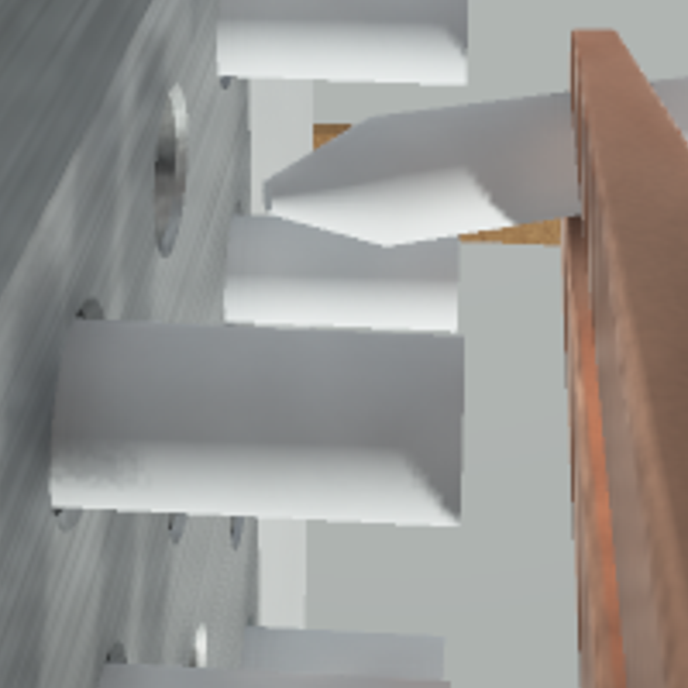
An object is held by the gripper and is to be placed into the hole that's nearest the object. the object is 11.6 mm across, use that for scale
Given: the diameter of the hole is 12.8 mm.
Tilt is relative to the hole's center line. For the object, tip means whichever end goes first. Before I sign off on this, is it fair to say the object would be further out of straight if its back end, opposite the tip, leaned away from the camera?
Yes
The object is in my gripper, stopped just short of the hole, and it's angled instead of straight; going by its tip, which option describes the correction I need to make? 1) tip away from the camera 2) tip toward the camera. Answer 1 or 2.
1
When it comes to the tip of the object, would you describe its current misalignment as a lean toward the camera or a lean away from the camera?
Toward
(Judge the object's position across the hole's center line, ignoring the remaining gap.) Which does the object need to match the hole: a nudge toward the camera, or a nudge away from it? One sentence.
It needs a nudge toward the camera.
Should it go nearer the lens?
Yes
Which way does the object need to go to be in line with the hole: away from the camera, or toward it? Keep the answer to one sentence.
It needs to go toward the camera.
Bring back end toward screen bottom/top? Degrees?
Toward screen bottom, 9.9°
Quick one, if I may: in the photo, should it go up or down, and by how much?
Up, 1.9 mm
